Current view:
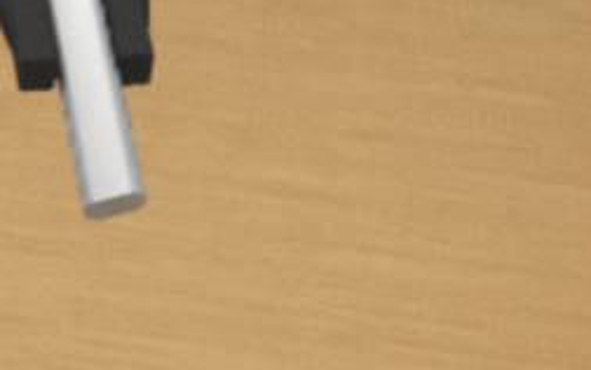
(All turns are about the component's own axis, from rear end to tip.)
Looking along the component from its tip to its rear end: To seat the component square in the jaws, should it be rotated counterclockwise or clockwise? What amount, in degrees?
clockwise, 18 deg

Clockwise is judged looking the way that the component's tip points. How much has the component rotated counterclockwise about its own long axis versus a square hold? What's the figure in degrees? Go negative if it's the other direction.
-18

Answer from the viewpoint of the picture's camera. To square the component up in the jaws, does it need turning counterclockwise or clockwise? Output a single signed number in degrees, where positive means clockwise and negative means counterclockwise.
18
